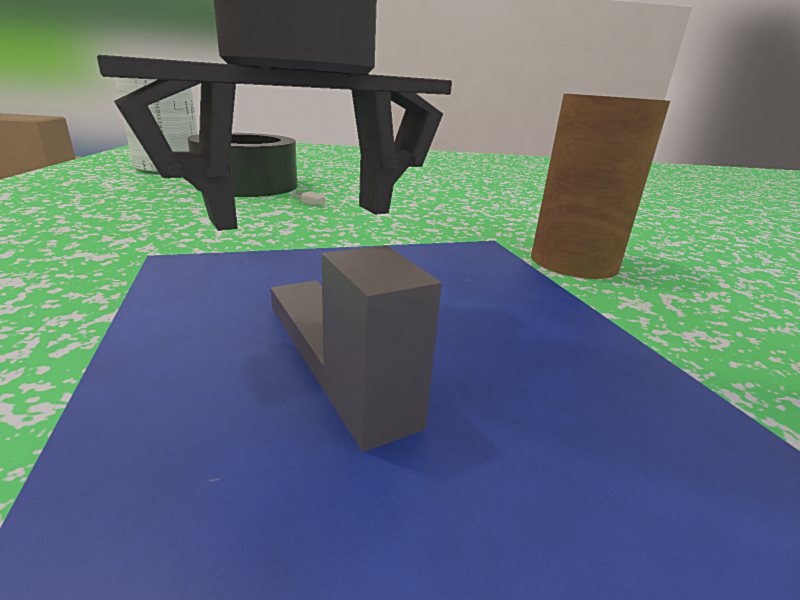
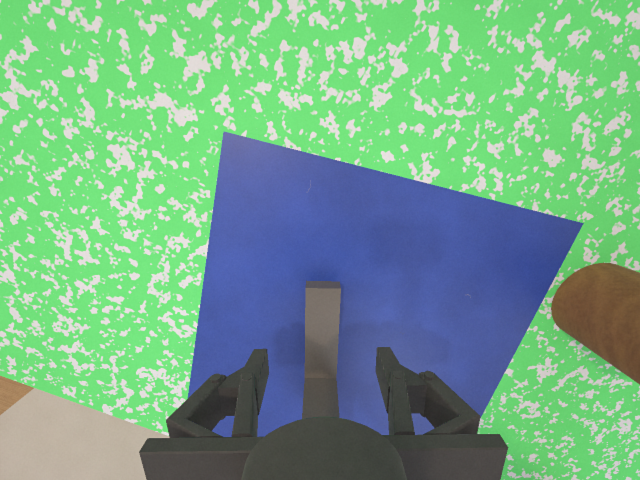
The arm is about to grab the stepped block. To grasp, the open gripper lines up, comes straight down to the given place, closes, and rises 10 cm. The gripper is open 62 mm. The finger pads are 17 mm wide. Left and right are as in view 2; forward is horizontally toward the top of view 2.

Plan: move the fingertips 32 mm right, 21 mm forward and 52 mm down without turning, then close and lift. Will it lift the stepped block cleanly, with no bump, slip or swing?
No.

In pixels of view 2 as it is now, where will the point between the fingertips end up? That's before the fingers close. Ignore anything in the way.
(365, 286)
